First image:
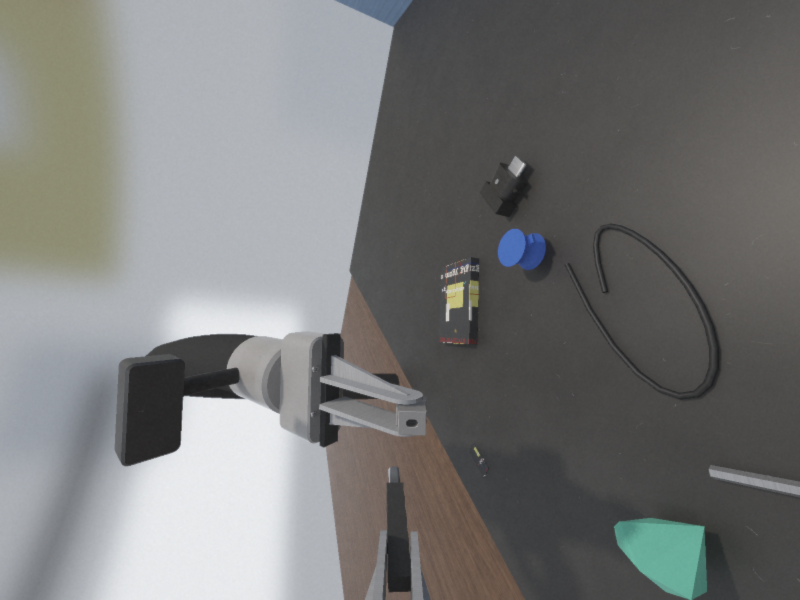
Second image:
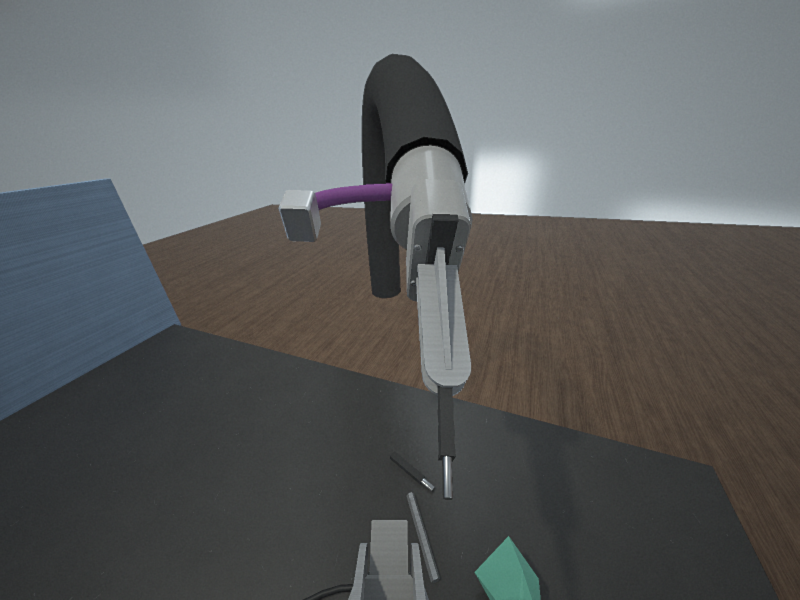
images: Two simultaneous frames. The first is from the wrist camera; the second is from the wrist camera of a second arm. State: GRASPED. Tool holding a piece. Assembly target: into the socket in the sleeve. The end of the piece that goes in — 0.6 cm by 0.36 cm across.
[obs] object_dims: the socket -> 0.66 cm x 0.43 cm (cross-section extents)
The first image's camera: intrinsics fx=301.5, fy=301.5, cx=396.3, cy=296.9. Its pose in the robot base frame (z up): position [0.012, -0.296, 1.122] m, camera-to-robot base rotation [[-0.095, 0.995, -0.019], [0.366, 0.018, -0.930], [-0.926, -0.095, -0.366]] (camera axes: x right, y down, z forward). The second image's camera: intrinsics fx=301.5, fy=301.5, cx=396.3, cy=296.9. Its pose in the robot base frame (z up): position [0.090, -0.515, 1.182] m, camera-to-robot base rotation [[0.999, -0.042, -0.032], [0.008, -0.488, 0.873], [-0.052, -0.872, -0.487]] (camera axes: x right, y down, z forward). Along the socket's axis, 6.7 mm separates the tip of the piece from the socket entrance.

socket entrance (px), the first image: (412, 423)
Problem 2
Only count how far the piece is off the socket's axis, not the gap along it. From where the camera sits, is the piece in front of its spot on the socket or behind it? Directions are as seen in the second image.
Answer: in front
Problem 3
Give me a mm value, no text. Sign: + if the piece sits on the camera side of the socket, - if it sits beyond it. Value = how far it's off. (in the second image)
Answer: 7.9
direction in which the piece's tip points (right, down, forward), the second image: [-0.08, 0.74, -0.67]
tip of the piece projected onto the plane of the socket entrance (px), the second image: (449, 519)
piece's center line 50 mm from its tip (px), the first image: (398, 553)
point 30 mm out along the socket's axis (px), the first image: (414, 449)
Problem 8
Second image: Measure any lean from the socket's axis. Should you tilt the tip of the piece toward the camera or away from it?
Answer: away
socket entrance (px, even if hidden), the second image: (389, 520)
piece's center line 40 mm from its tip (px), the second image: (445, 400)
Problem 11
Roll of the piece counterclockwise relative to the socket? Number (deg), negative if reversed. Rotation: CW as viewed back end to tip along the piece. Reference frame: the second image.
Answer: 1
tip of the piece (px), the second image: (447, 498)
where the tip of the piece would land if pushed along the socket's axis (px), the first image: (394, 463)
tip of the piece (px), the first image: (394, 469)
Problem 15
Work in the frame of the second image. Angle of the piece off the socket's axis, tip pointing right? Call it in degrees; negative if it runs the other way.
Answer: -4
